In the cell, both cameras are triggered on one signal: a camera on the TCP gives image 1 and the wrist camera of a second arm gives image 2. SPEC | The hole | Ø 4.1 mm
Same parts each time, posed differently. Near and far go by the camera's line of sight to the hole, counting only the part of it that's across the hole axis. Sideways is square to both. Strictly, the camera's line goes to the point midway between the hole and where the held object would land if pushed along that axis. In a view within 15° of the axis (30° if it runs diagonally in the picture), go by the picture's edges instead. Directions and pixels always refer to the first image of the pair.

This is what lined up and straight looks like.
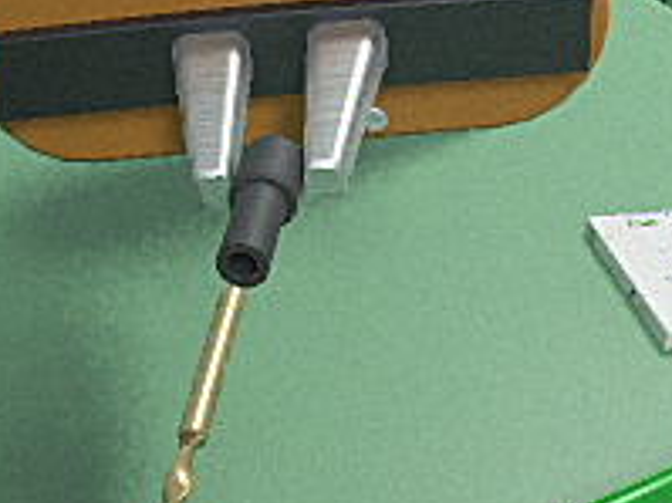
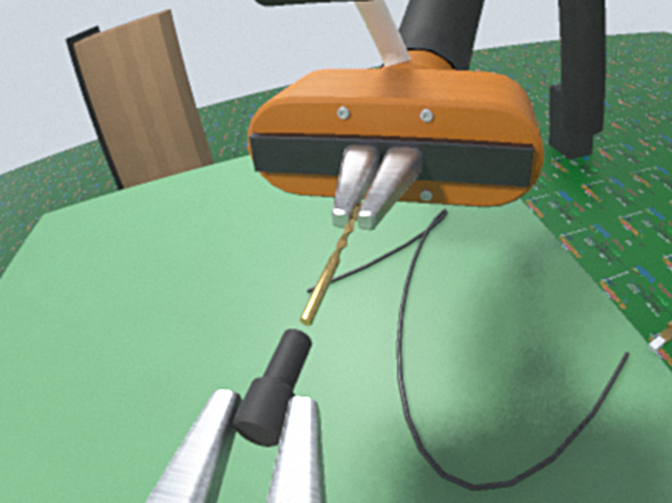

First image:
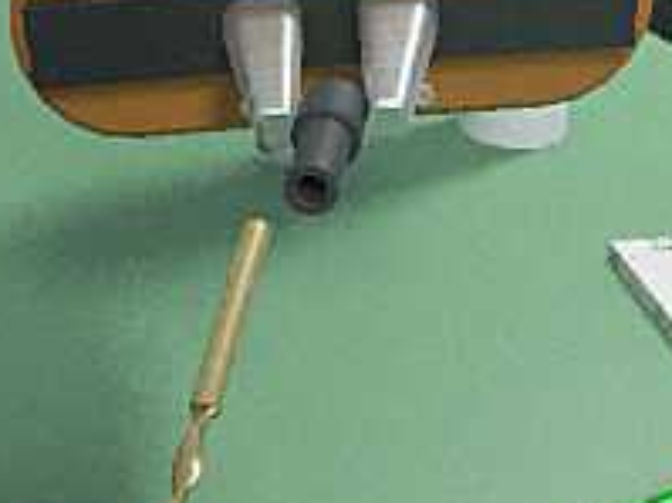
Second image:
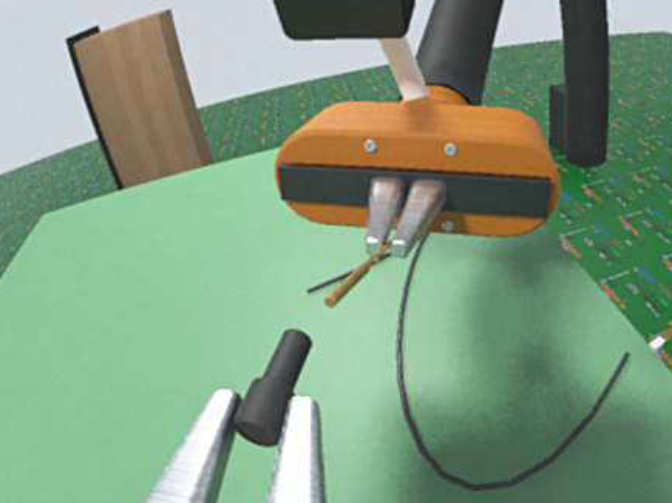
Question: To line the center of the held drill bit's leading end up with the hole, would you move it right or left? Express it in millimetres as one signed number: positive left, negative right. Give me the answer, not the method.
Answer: -5

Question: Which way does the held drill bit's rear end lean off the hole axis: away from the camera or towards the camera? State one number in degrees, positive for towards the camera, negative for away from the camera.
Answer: -19
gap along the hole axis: 12 mm
